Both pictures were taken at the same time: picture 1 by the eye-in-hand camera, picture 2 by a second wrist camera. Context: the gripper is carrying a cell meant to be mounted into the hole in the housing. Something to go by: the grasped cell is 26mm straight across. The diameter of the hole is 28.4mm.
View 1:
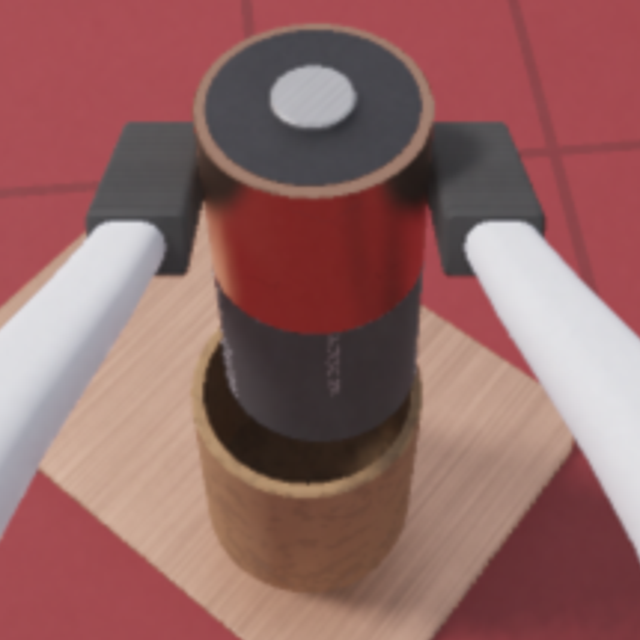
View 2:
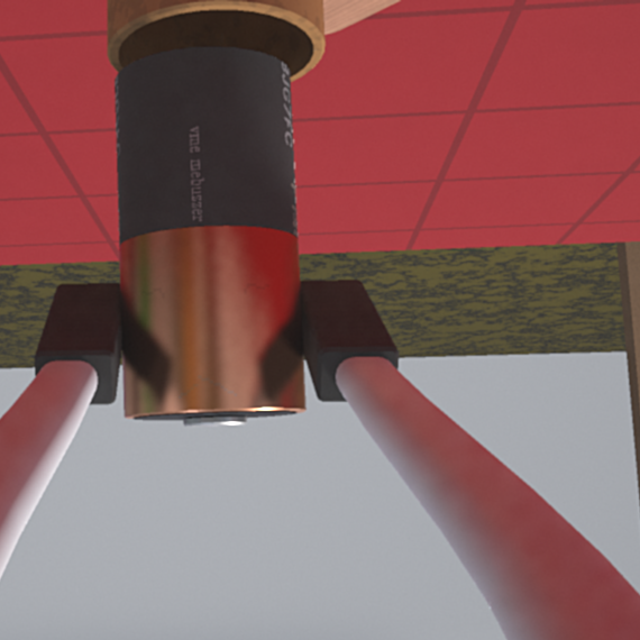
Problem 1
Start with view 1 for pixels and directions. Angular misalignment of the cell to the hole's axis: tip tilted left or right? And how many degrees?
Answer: 1° right
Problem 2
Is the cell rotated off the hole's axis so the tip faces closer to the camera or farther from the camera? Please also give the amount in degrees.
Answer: 4° closer
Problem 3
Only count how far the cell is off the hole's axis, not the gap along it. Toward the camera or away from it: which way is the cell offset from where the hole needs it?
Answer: Away
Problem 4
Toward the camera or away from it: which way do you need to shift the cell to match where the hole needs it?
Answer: Toward
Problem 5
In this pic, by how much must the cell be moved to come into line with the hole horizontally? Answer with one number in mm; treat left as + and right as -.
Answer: +2 mm
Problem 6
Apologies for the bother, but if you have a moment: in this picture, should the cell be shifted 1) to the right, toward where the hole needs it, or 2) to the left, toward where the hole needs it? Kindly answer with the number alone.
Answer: 2
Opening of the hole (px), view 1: x=307, y=387
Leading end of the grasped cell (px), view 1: x=321, y=358
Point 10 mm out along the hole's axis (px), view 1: x=306, y=350
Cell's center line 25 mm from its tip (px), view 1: x=317, y=245
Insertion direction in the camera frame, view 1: [0.00, 0.62, 0.79]
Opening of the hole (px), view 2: x=215, y=55
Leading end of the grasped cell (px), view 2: x=202, y=78
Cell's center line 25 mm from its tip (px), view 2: x=208, y=244
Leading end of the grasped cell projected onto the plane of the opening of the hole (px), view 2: x=201, y=66
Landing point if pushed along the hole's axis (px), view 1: x=321, y=365
